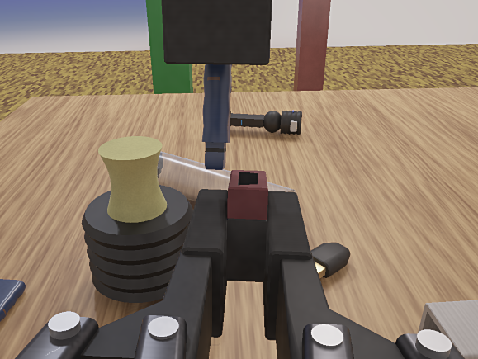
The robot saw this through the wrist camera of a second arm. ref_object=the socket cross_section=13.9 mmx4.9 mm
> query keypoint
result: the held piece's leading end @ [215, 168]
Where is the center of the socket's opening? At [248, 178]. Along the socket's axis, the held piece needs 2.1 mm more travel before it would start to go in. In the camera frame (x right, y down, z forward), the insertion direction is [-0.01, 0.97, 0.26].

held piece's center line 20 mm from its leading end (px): [218, 87]
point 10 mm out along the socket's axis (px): [249, 138]
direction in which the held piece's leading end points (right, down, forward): [-0.03, 1.00, 0.09]
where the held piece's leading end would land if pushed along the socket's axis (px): [215, 176]

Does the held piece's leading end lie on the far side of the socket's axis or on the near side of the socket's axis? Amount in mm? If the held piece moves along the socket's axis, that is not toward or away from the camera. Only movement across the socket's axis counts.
far side, 0.7 mm

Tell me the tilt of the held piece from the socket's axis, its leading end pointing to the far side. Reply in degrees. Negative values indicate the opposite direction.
-10
